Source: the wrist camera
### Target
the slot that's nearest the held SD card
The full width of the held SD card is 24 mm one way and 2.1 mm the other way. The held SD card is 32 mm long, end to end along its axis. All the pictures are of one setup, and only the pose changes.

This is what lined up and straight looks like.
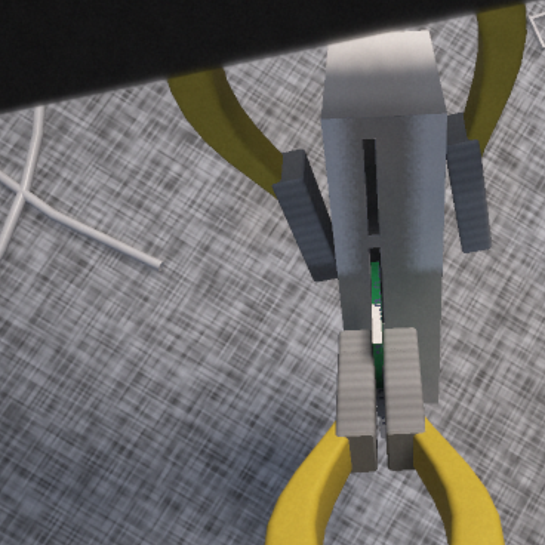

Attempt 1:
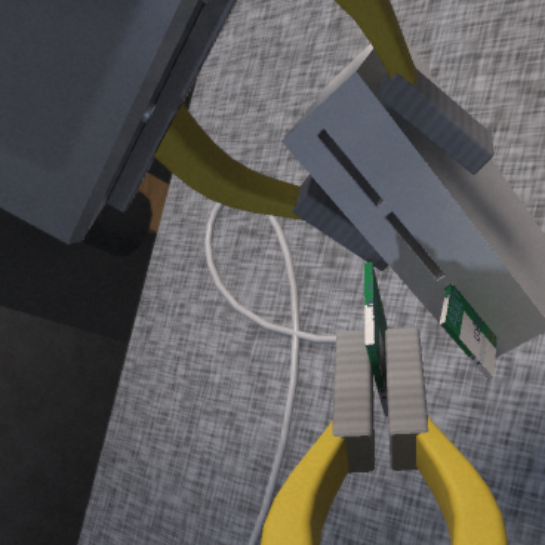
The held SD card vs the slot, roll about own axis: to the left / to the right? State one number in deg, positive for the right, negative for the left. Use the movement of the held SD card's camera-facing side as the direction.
31
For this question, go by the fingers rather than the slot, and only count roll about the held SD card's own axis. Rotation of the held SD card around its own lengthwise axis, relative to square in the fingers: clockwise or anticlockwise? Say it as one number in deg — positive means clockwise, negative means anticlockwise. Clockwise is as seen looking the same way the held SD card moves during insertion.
-8
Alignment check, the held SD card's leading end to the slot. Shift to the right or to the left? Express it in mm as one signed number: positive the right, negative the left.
5.6
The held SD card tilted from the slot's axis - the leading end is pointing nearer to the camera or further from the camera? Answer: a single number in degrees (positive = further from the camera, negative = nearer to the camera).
-2
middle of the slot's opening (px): [415, 247]

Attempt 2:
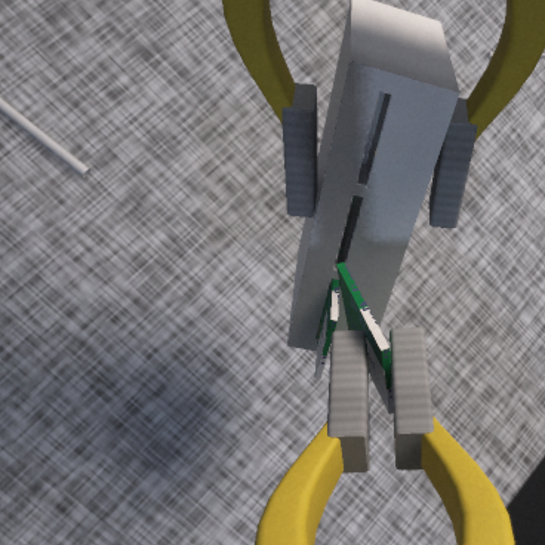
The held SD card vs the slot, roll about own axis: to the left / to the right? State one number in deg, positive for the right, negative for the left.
-22
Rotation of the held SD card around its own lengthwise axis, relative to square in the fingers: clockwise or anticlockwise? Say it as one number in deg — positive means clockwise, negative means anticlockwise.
-3
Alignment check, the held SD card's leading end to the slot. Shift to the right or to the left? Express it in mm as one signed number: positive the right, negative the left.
0.1
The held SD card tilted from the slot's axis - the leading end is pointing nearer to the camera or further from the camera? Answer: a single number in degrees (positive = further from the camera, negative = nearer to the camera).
-4
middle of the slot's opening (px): [348, 235]

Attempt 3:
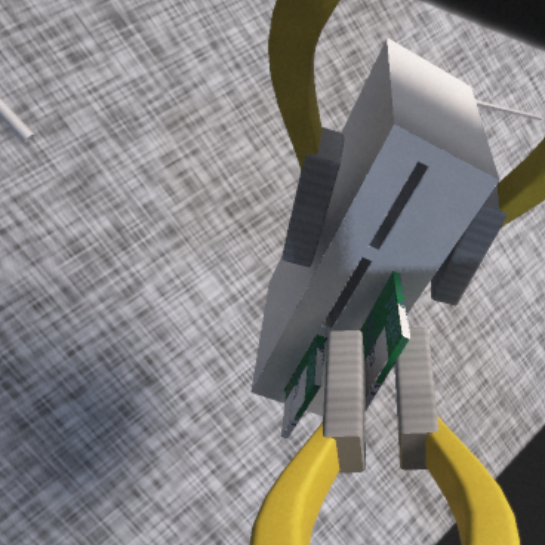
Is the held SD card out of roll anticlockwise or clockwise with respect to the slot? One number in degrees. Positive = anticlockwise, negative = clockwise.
1
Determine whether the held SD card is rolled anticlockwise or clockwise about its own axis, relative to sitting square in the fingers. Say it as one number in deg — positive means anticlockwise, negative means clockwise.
-29
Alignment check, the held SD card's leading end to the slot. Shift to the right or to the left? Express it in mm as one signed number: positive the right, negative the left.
-8.0
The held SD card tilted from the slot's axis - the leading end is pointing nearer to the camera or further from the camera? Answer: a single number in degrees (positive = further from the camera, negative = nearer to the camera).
8
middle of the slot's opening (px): [346, 295]
